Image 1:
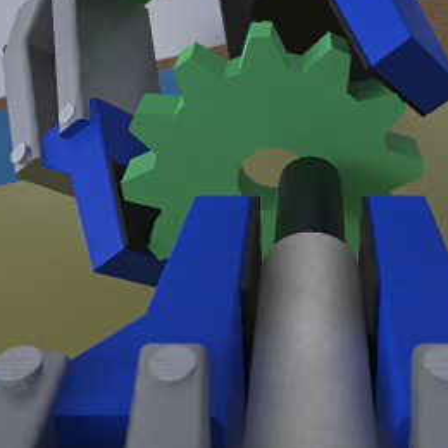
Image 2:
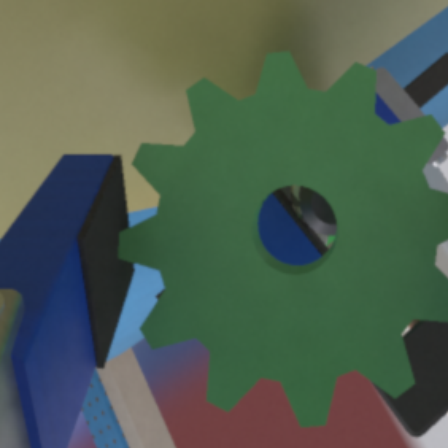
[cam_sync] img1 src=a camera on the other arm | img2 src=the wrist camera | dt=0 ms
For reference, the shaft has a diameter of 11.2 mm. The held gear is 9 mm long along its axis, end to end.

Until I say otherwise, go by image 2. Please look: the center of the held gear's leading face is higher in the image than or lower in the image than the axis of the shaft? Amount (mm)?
Lower, 3 mm
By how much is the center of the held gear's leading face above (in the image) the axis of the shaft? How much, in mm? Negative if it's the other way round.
-3
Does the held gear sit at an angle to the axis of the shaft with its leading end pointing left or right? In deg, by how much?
Right, 3°
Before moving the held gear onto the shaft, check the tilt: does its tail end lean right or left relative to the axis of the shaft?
Left
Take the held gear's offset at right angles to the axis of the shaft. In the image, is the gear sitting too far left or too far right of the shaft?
Left
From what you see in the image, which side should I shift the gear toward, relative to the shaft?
The right
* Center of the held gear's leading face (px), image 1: (273, 179)
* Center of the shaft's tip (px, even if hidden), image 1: (310, 178)
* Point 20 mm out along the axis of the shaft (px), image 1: (310, 127)
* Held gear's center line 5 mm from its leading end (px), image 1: (273, 166)
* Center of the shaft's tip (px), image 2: (332, 202)
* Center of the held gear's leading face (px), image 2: (297, 223)
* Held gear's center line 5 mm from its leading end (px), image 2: (295, 226)
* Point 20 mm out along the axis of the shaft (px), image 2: (340, 212)
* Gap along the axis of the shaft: 1 mm
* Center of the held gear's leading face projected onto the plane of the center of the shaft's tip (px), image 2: (297, 223)
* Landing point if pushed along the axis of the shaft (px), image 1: (272, 184)
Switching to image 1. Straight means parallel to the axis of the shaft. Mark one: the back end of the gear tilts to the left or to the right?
left
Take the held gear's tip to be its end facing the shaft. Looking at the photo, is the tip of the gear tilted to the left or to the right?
To the right.
